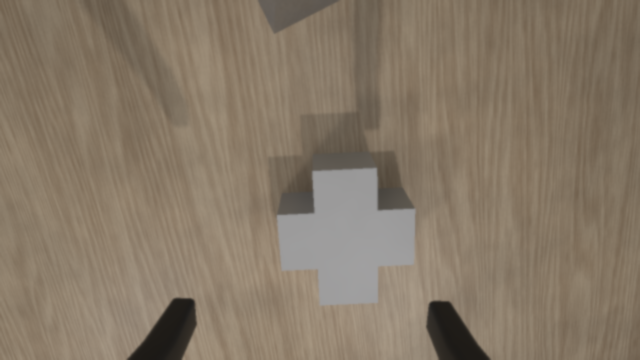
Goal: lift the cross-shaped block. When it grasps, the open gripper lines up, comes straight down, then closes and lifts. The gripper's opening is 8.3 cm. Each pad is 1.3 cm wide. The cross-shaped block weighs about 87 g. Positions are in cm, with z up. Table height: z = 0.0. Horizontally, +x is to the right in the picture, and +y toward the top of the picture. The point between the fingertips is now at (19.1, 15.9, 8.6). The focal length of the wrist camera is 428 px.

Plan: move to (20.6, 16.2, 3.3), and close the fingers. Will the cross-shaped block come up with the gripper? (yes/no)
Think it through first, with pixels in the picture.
Open fingertips: (257, 239) and (431, 242)
Their height above the table: 3.3 cm
Way in: clear.
Between the pads: nothing. They close 0.2 cm short of it.
Answer: no

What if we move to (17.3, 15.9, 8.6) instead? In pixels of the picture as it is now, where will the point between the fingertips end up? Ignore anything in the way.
(261, 314)

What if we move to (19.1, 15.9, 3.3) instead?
(313, 247)
